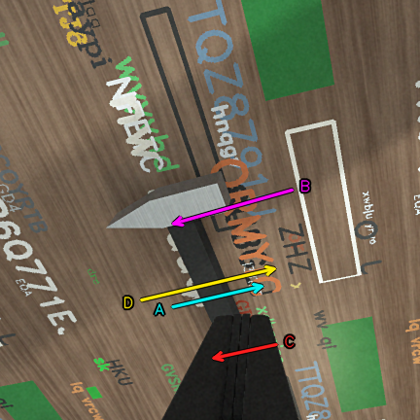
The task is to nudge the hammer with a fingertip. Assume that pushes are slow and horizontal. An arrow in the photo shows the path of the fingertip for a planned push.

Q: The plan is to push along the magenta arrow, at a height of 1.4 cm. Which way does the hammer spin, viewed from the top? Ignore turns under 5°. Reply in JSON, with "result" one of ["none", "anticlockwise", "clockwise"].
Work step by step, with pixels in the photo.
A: The push goes from [292, 190] to [174, 223].
In the photo, it goes mostly left.
The center of mass is at [183, 216].
The push's line passes through the center of mass.
Pushing left, through the center of mass, slides it with almost no turn.
Answer: {"result": "none"}
